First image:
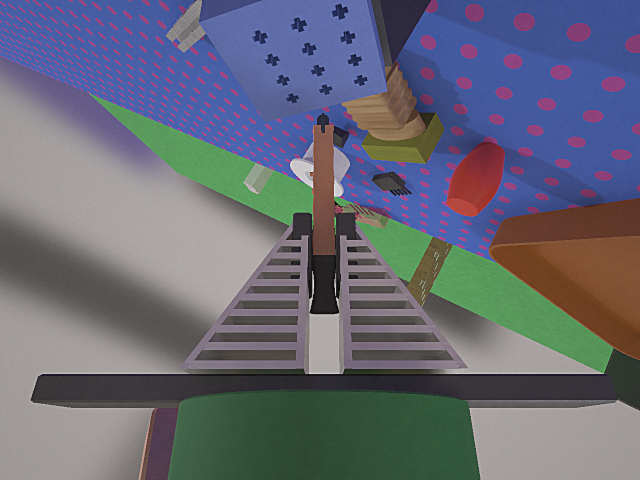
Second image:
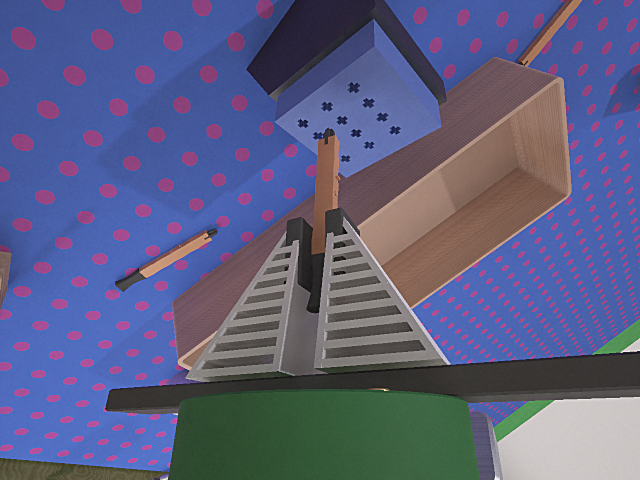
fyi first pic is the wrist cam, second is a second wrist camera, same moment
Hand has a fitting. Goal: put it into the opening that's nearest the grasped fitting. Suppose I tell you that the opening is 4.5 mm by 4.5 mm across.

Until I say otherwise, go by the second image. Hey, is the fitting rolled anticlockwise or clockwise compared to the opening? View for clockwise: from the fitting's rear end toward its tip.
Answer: clockwise
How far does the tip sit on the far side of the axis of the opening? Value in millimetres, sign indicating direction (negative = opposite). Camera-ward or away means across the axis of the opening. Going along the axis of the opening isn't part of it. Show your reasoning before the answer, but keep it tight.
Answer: The second image: tip at (329, 130), opening at (327, 106)
The first image: tip at (323, 115), opening at (325, 89)
Let g be the gap along the axis, d the offset away from the second image's camera, and s the offset to the right in the second image
s ≈ 1.2 mm
In the second image it looks 7.6 mm out along the axis: 0.65 g + 0.76 d = 7.6
In the first image it looks 7.9 mm out along the axis: 0.7 g - 0.64 d - 0.33 s = 7.9
Solving: g = 11.8 mm, d = -0.1 mm
So: -0.1
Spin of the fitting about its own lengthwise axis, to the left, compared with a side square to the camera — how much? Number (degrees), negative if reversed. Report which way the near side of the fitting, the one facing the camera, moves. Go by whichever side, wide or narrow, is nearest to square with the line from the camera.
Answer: 26
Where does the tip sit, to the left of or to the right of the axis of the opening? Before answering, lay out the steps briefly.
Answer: Tip at (329, 130), opening at (327, 106)
Gap along the axis ≈ 11.8 mm
Pushed straight in, it lands at (330, 106)
Its miss has a component of 3.2 px to the right
Scale that way ≈ 2.77 px/mm
Offset = 3.2 / 2.77 = 1.2 mm
So: right
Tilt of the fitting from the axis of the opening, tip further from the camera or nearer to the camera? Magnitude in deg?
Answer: further, 1°
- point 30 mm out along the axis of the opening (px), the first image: (327, 161)
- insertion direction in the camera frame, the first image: [-0.02, -0.92, 0.40]
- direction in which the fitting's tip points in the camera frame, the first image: [-0.01, -0.93, 0.38]
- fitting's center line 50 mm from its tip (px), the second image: (323, 256)
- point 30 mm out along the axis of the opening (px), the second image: (323, 171)
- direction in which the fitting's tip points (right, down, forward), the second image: [0.04, -0.86, 0.51]
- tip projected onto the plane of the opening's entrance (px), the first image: (322, 88)
